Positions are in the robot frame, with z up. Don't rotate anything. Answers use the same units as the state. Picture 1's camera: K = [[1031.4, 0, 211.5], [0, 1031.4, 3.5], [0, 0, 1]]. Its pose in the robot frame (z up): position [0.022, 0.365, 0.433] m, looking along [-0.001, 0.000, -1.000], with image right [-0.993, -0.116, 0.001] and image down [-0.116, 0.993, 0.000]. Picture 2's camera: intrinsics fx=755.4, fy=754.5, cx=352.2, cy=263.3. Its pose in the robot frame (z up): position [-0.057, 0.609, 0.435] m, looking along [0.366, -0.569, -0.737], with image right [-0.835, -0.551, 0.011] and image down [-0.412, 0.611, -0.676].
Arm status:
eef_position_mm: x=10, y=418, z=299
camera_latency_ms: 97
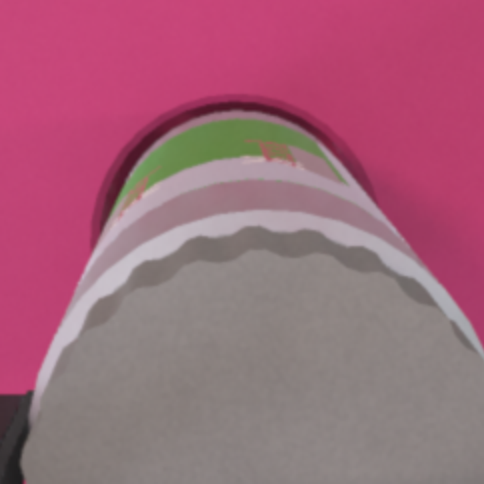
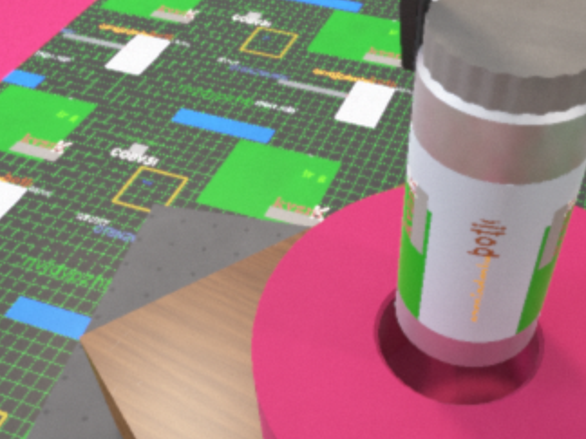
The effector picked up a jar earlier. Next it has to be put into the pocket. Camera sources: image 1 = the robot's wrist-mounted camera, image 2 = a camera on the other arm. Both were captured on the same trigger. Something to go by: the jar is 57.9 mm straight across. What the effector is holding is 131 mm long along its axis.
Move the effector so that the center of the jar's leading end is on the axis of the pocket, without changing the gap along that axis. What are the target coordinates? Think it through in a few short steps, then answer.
Now at x=10, y=418, z=299
Move by x=0, y=4, z=0
x: 10 + 0 = 10
y: 418 + 4 = 422
z: 299 + 0 = 299
Final answer: x=10, y=422, z=299
